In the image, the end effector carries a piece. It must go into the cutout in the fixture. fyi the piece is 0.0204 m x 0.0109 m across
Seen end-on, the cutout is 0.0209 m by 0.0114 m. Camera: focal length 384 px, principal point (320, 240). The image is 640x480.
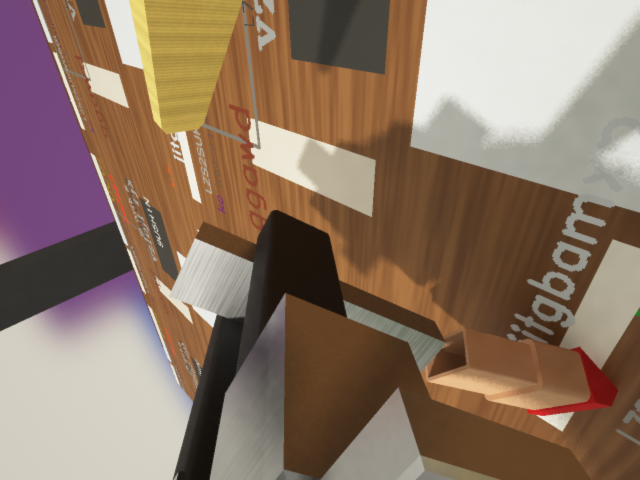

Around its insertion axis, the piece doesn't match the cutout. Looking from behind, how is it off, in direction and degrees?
Counter-clockwise by 31°
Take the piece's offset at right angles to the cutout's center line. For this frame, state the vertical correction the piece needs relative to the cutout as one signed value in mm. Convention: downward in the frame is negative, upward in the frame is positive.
+0.9 mm
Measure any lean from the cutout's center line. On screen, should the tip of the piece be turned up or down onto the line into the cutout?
up
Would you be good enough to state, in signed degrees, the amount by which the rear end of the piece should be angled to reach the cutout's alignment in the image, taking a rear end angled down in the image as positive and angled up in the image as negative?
+7°
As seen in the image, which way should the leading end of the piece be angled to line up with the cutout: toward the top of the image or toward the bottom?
top
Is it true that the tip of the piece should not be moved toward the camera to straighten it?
No
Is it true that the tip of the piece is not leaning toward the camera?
Yes
